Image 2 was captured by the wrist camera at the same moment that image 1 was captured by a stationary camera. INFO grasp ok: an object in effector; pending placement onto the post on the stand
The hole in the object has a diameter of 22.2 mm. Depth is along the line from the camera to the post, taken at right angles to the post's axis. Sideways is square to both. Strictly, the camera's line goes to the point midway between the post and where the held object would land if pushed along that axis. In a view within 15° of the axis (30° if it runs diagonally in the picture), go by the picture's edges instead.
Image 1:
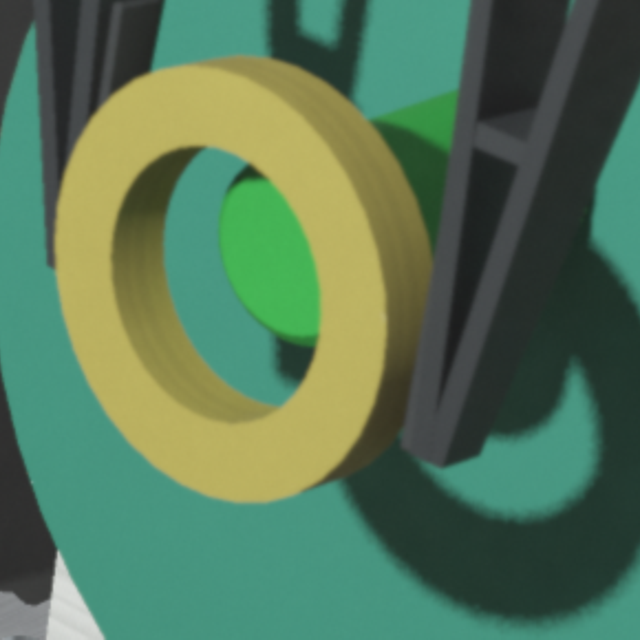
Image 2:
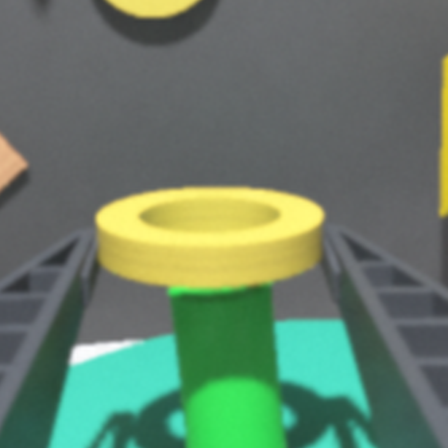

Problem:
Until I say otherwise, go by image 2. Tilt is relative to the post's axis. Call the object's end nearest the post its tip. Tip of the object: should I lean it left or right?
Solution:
Right.

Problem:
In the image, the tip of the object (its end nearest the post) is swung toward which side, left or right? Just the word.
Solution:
left

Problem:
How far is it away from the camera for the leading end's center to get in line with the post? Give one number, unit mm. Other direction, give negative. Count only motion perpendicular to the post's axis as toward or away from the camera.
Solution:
0

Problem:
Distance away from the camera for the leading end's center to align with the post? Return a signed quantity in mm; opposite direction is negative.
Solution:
0
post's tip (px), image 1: (288, 252)
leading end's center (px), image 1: (266, 270)
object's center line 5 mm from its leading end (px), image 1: (224, 281)
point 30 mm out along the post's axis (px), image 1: (51, 342)
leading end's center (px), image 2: (210, 253)
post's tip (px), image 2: (219, 279)
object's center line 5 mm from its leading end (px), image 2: (209, 222)
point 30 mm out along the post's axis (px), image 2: (200, 89)
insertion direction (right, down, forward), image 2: [0.10, 0.96, 0.25]
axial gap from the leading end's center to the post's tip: 4 mm
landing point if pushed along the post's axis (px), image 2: (213, 279)
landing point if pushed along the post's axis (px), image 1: (298, 257)

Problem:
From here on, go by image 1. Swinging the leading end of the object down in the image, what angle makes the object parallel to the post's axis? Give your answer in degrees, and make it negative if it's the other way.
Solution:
-4

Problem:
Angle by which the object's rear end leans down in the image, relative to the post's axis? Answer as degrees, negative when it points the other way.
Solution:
-4
